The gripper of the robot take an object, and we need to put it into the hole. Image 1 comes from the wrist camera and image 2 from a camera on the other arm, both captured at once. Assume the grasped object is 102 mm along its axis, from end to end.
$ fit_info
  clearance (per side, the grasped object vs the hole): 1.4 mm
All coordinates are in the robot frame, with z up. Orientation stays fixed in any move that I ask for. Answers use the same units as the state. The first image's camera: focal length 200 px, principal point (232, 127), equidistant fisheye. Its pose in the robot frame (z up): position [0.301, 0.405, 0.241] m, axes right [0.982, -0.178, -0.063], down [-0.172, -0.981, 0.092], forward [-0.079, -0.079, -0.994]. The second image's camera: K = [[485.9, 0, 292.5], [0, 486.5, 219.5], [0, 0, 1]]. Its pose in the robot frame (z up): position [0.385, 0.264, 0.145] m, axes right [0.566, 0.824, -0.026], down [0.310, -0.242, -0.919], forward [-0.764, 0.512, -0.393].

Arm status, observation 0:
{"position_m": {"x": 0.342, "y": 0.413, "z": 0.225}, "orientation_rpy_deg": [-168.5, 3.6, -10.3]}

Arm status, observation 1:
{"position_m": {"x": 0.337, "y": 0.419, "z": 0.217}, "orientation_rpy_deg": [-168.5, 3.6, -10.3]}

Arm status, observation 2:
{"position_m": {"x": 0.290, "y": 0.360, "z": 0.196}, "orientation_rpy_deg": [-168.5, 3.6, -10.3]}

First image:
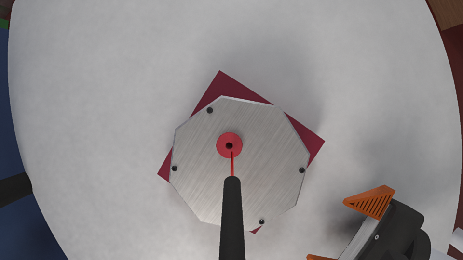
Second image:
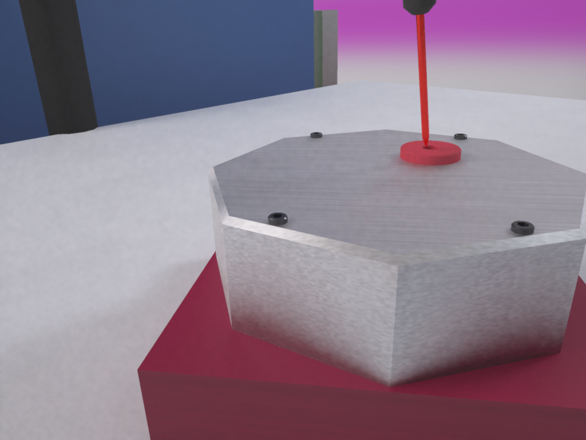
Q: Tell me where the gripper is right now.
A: {"x": 0.290, "y": 0.360, "z": 0.196}
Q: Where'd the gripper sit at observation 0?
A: {"x": 0.342, "y": 0.413, "z": 0.225}
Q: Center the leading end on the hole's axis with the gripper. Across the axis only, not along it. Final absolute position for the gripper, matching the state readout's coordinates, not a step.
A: {"x": 0.289, "y": 0.364, "z": 0.196}
